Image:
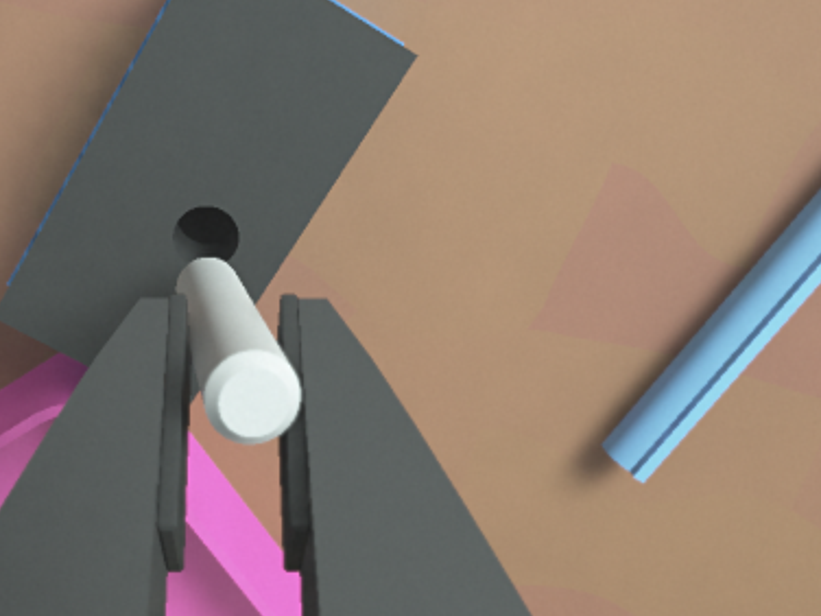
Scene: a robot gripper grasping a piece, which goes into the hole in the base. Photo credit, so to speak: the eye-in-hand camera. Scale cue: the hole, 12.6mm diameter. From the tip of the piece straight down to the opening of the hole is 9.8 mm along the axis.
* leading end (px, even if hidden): (206, 286)
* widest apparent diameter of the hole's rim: 66 px
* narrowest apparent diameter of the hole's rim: 62 px
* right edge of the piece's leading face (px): (229, 286)
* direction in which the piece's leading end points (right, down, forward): [-0.13, -0.12, 0.98]
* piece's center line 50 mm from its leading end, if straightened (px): (202, 443)
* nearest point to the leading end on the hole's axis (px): (205, 255)
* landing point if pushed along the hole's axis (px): (207, 266)
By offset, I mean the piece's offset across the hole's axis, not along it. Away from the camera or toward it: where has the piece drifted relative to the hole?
Away from it
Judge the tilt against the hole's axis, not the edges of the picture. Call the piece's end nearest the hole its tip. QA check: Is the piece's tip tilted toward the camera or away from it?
The tip is tilted 9° away from the camera.
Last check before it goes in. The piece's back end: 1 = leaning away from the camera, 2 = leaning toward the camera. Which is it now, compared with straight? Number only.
2
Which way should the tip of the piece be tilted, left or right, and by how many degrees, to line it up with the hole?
Right, 6 degrees
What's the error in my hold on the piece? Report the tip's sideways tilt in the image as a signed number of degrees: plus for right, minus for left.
-6°
